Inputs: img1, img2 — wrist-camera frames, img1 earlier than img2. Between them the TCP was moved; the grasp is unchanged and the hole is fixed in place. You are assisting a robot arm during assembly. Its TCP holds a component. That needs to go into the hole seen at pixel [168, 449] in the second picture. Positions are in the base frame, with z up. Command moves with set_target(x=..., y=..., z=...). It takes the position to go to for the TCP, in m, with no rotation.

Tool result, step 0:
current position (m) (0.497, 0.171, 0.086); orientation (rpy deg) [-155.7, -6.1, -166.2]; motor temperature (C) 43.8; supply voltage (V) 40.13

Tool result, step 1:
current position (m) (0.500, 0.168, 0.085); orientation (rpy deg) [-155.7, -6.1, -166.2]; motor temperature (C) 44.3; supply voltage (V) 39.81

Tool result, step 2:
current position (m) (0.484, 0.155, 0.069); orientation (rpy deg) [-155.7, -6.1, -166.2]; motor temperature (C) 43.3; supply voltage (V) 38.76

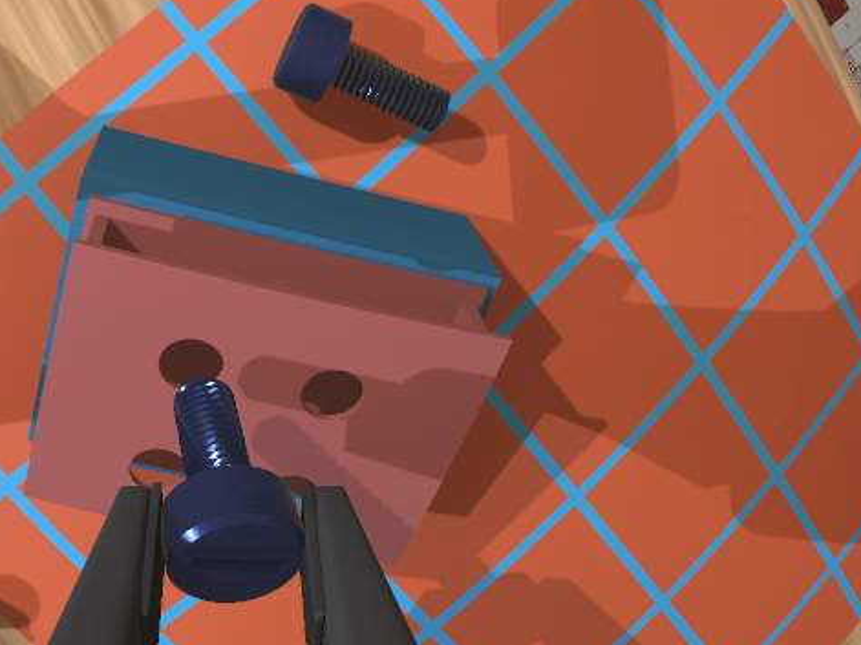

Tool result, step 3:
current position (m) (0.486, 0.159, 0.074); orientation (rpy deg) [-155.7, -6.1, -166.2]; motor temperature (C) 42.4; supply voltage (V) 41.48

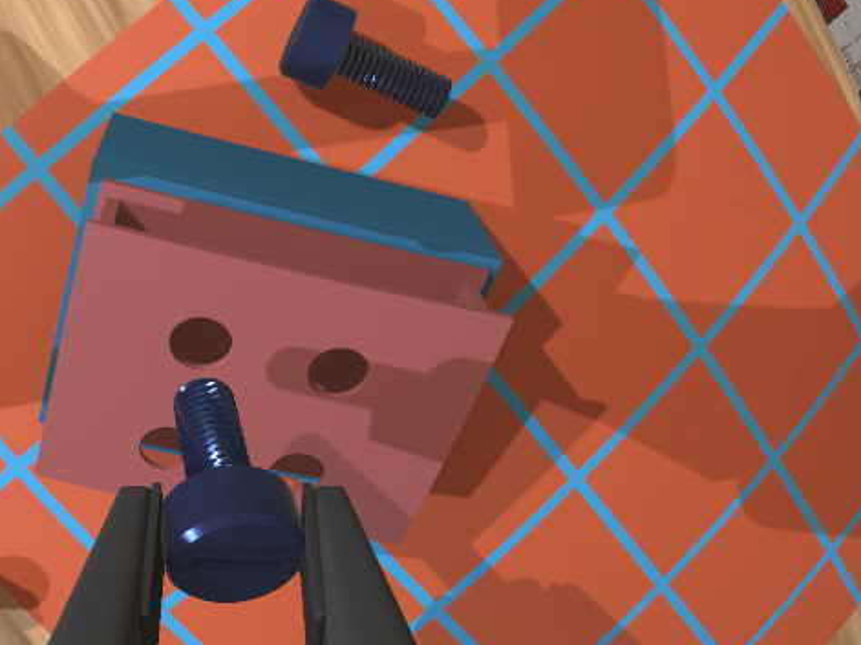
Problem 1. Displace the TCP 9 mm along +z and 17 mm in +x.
set_target(x=0.503, y=0.159, z=0.083)

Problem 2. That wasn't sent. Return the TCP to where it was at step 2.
set_target(x=0.484, y=0.155, z=0.069)
